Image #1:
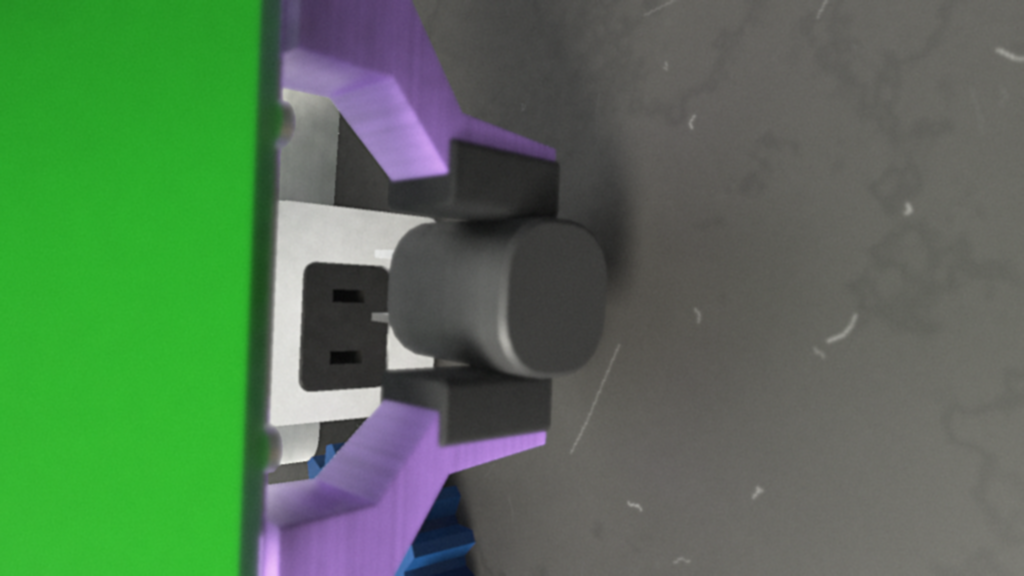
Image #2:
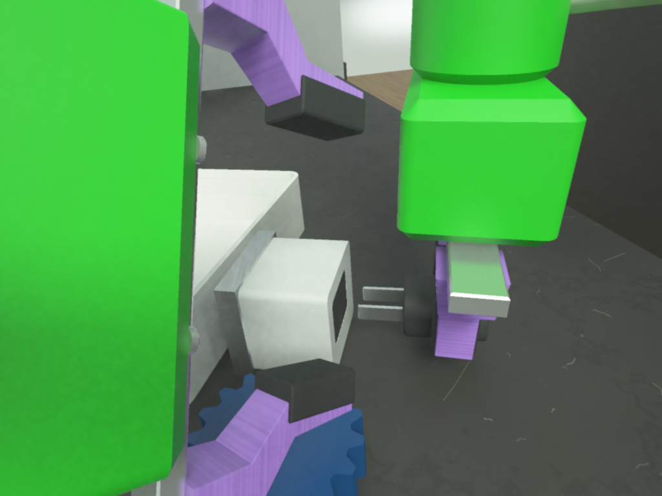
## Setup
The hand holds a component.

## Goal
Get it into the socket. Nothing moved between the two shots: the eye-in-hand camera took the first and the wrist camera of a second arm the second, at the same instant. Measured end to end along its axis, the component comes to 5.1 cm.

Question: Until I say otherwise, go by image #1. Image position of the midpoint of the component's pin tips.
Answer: (386, 285)
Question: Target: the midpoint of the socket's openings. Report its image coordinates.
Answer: (347, 326)
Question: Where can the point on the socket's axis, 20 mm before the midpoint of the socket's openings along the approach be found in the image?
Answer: (403, 333)
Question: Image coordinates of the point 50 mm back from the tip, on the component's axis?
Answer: (556, 298)
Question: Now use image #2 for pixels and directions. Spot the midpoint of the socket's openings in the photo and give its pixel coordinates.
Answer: (340, 305)
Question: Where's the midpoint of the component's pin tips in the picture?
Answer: (360, 302)
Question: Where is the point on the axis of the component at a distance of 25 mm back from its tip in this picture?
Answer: (420, 305)
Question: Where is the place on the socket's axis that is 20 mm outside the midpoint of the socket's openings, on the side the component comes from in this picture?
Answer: (390, 309)
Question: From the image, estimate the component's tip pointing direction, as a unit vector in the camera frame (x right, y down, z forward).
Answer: [-0.97, -0.02, 0.25]
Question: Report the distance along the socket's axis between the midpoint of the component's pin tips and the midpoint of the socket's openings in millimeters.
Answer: 7 mm
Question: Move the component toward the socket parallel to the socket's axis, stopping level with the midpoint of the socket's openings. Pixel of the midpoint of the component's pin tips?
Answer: (345, 301)
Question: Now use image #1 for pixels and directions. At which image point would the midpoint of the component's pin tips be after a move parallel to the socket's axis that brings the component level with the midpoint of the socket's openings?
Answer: (368, 284)
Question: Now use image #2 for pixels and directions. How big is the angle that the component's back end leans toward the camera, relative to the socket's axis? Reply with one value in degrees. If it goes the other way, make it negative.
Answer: 2
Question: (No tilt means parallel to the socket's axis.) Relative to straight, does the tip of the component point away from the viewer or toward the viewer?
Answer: away
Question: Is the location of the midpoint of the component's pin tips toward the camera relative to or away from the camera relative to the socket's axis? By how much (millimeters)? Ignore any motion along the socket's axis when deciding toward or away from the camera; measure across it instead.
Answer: Away, 10 mm
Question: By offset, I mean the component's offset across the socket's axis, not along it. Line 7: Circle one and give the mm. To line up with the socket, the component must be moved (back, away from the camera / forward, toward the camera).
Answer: Forward, toward the camera, 10 mm
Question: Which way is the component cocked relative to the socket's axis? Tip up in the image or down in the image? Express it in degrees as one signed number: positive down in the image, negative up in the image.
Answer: 1
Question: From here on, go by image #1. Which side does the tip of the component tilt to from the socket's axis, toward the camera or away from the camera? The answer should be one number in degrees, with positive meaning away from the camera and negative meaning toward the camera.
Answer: 2
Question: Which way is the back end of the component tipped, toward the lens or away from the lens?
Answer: Toward the lens
